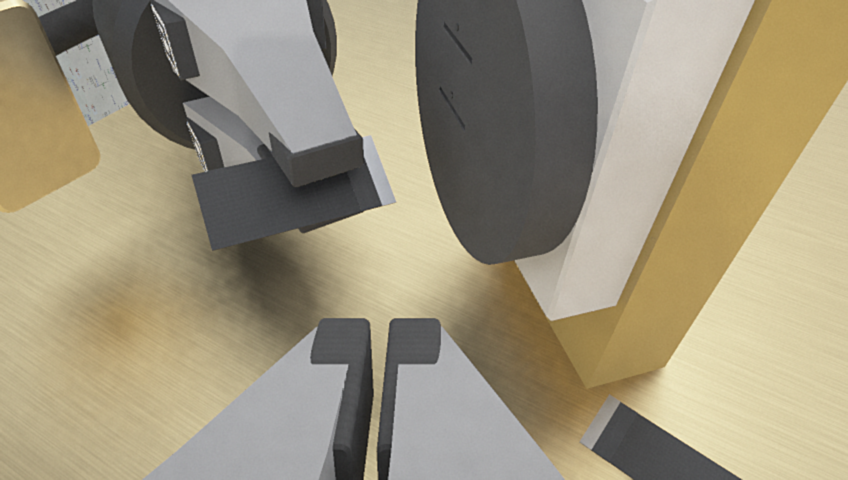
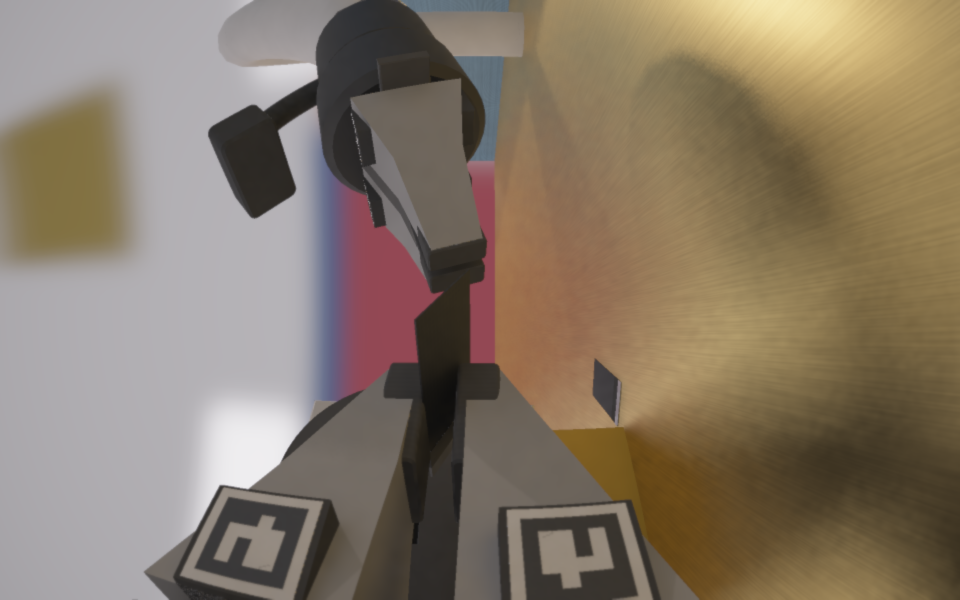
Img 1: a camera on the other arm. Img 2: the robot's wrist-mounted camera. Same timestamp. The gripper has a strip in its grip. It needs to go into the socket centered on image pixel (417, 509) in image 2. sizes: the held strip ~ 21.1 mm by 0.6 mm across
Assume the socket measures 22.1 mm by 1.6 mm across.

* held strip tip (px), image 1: (383, 168)
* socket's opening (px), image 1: (451, 107)
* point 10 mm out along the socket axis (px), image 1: (416, 111)
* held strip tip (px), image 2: (451, 448)
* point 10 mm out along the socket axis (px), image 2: (413, 495)
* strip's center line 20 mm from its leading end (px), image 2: (449, 394)
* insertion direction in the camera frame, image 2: [0.00, 0.77, 0.64]
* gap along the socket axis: 21.7 mm
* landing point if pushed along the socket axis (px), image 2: (455, 484)
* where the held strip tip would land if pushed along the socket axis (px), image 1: (458, 156)
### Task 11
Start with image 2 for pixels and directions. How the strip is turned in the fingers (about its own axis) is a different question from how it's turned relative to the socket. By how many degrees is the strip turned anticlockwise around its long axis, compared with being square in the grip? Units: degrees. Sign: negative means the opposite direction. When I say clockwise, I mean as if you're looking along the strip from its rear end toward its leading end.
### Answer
-26
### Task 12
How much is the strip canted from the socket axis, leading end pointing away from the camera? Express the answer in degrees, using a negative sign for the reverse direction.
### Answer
-7
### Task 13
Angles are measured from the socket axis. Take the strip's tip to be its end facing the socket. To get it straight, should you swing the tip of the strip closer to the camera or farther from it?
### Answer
farther
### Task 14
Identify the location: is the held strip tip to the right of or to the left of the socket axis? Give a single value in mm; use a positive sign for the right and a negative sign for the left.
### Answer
12.5
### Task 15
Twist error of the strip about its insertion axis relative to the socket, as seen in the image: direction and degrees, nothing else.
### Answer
clockwise 26°
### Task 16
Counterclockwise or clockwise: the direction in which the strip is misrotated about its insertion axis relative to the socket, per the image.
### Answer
clockwise
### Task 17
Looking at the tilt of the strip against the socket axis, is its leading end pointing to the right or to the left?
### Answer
left
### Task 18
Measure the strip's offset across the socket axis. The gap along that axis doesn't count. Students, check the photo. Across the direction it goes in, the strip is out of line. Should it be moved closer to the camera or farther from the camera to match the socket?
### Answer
Closer
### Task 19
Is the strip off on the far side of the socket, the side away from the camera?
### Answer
Yes
